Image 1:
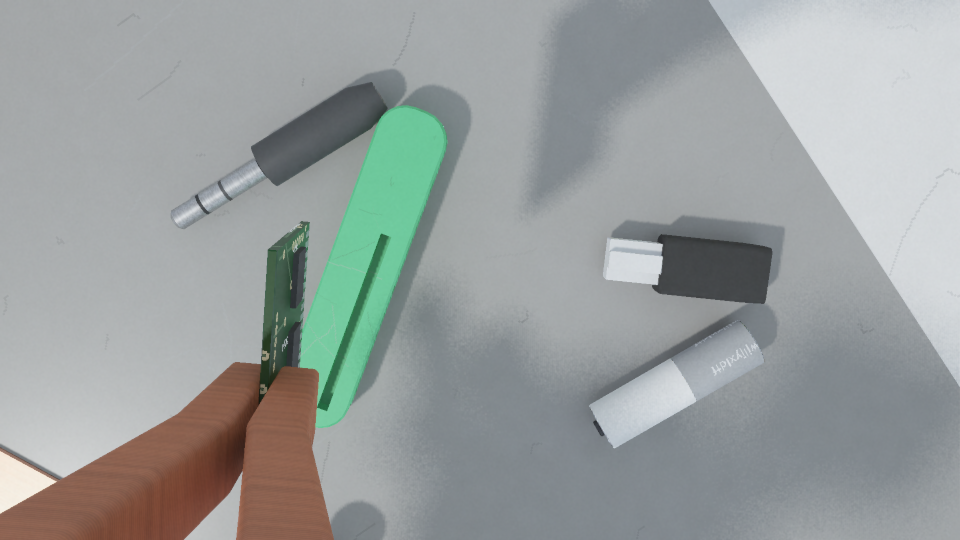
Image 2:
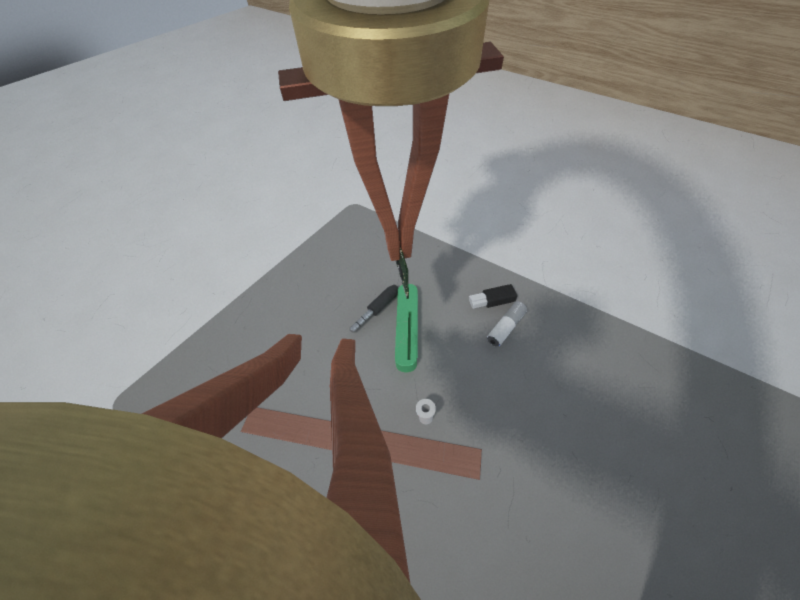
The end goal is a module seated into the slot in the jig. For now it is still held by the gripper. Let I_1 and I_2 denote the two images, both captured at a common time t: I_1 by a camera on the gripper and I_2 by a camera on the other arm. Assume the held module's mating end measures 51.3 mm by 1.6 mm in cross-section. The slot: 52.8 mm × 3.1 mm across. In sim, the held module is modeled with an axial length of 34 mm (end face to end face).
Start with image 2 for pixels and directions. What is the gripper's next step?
Swing the module's back end 2° left and 4° to the far side, pivoting on its leading end. Roll it 15° clockwise, as seen from its back end. Shift the module 3.1 mm right and 7.3 mm to the near side. Then slide it straight in.
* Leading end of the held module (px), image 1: [296, 351]
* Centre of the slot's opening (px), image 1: [353, 323]
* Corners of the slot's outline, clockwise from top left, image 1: [380, 233], [391, 237], [327, 411], [316, 407]
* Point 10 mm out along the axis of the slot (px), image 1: [349, 329]
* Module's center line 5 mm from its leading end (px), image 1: [292, 358]
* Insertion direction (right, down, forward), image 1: [-0.01, -0.11, 0.99]
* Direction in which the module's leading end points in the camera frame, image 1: [-0.03, -0.18, 0.98]
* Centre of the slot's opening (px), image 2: [409, 334]
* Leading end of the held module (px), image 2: [399, 272]
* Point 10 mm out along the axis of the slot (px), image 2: [408, 328]
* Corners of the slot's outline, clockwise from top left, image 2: [408, 311], [411, 311], [410, 359], [407, 359]
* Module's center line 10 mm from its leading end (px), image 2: [399, 264]
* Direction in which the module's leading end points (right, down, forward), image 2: [0.03, 0.55, 0.83]
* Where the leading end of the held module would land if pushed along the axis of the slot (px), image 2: [405, 328]
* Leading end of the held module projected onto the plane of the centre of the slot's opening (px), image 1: [349, 295]
